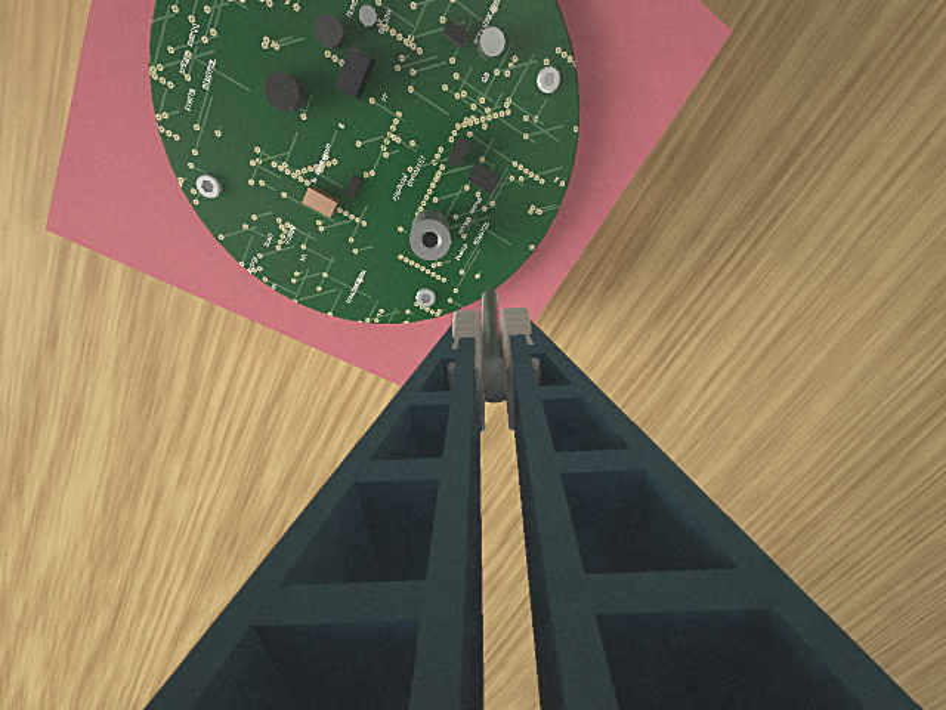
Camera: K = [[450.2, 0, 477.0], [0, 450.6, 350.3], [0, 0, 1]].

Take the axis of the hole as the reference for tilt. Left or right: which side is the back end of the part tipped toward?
Left
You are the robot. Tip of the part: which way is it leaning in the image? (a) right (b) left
a
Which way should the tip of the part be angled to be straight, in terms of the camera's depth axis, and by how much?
Away from the camera, 2.9°
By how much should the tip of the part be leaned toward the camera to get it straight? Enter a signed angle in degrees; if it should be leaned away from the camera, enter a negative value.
-2.9°
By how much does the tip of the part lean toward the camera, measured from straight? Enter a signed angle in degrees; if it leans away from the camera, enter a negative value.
2.9°
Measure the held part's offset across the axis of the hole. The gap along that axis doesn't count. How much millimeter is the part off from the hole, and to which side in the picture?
12.3 mm to the right
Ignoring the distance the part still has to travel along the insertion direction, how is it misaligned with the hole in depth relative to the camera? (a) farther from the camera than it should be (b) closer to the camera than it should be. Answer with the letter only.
a
